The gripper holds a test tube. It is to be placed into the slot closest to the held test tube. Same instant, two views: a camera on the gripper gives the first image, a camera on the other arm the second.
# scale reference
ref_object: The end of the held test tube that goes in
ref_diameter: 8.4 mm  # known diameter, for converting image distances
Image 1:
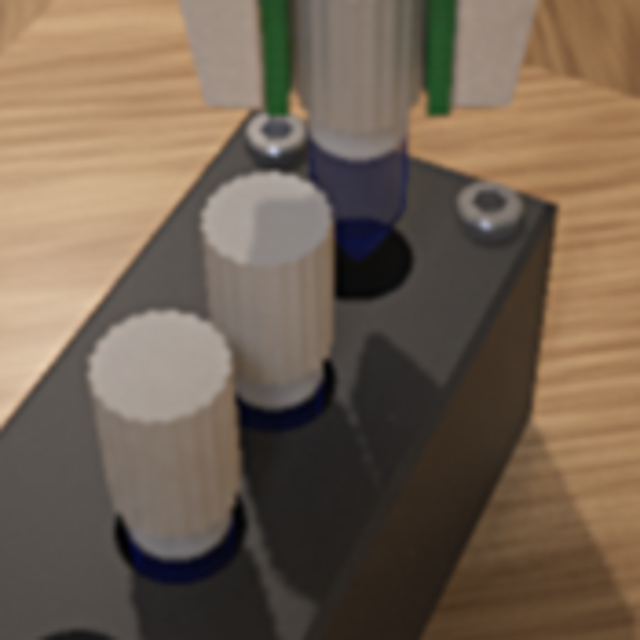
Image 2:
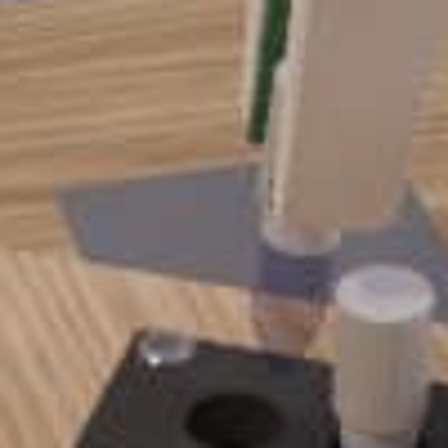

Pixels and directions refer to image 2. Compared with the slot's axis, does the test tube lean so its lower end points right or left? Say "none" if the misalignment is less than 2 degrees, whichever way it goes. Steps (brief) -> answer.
Lower end at (277, 370)
10 mm back along its center line: (289, 296)
If it were straight, that would be at (279, 297)
The difference has a component of 10.8 px right
At about 9.15 px/mm, that's 10.8 / 9.15 = 1.2 mm
Its back end leans asin(1.2 / 10) = 7° that way, so its lower end points left
Answer: Left
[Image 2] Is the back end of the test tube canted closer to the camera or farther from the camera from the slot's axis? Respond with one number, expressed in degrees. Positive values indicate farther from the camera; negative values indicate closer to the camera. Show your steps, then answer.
If it were straight, the test tube would be seen about 52° from end-on
It's seen about 54° from end-on
Its back end leans 54 - 52 = 2° farther from the camera, so its lower end points closer to the camera
Answer: 2
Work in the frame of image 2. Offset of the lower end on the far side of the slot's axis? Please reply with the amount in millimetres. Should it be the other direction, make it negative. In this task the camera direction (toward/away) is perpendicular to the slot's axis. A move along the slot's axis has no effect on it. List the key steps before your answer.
Image 2: lower end at (277, 370), slot at (233, 422)
Image 1: lower end at (358, 249), slot at (356, 258)
Let g be the gap along the axis, d the offset away from image 2's camera, and s the offset to the right in image 2
s ≈ 4.9 mm
In image 2 it looks 5.8 mm out along the axis: 0.78 g + 0.62 d - 0.01 s = 5.8
In image 1 it looks 0.2 mm across the axis (right is positive): 0.98 d - 0.17 s = 0.2
Solving: g = 6.7 mm, d = 1.1 mm
Answer: 1.1
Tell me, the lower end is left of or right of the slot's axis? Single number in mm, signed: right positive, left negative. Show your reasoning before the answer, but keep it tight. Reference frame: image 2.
Lower end at (277, 370), slot at (233, 422)
Gap along the axis ≈ 6.6 mm
Pushed straight in, it lands at (277, 416)
Its miss has a component of 43.2 px right
Scale that way ≈ 8.89 px/mm
Offset = 43.2 / 8.89 = 4.9 mm
Answer: 4.9
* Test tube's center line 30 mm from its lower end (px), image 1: (358, 21)
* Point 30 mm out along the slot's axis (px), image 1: (357, 16)
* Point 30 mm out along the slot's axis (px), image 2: (234, 200)
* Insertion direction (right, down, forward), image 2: [-0.02, 0.83, 0.56]
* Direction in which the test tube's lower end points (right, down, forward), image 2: [-0.13, 0.83, 0.54]
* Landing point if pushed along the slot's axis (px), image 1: (358, 297)
